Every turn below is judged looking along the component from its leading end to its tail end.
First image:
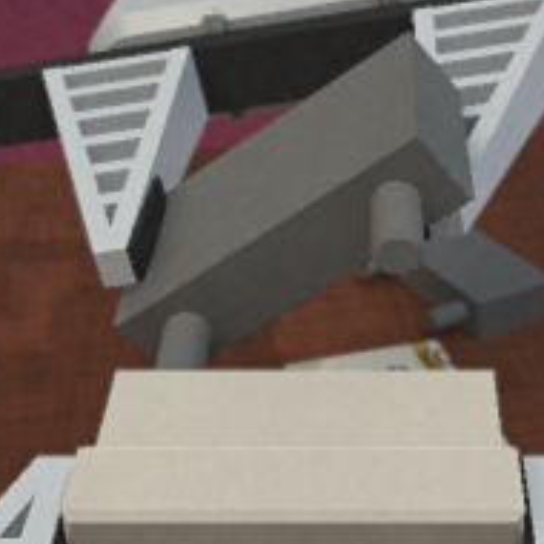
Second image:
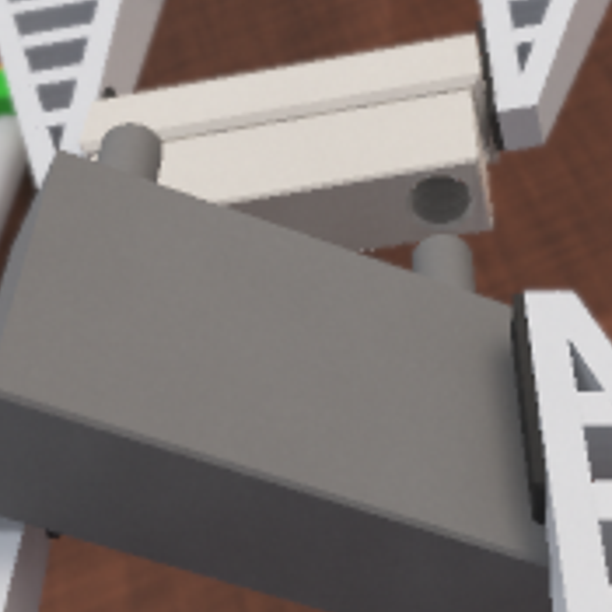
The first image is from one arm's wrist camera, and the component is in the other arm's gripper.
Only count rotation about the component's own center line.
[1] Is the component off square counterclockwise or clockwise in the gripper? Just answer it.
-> Counterclockwise

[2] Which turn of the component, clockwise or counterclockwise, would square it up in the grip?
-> Clockwise
